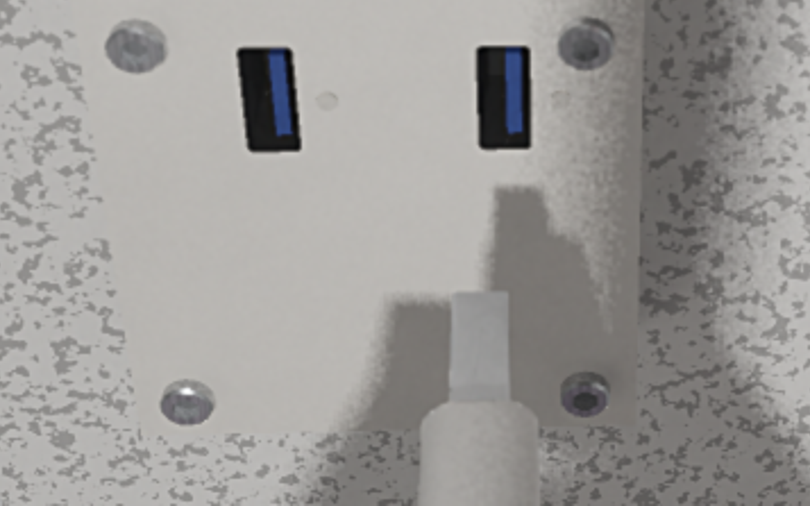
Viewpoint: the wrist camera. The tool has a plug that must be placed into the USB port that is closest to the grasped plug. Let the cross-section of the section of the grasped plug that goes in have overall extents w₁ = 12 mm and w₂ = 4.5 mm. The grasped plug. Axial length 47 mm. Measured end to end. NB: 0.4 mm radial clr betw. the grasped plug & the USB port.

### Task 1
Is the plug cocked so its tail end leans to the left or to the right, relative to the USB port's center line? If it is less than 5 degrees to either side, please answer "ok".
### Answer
ok

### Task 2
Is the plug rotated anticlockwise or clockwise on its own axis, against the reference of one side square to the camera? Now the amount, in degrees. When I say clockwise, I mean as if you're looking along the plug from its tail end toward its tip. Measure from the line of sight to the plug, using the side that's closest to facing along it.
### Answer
Clockwise, 1 degree

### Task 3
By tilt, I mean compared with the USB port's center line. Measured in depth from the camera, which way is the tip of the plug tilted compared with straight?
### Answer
Toward the camera

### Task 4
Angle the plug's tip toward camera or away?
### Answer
away

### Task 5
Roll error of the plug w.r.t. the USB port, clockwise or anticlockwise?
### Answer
Clockwise

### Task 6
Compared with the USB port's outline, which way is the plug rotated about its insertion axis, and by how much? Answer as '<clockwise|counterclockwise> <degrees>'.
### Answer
clockwise 3

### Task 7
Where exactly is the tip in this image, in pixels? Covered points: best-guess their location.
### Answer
(478,337)

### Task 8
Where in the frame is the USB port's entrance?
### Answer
(504,98)

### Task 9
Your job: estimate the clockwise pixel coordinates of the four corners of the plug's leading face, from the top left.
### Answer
(452,289), (508,289), (503,382), (449,383)

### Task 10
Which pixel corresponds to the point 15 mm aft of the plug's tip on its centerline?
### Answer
(477,496)

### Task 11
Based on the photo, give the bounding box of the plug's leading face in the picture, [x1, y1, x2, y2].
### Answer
[449, 289, 508, 383]

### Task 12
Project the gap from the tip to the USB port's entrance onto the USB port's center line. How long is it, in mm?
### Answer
31.6 mm

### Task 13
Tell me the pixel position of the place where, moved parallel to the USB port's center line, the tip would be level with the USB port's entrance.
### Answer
(494,96)

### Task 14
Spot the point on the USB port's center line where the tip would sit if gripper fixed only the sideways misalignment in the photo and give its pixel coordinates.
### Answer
(489,339)
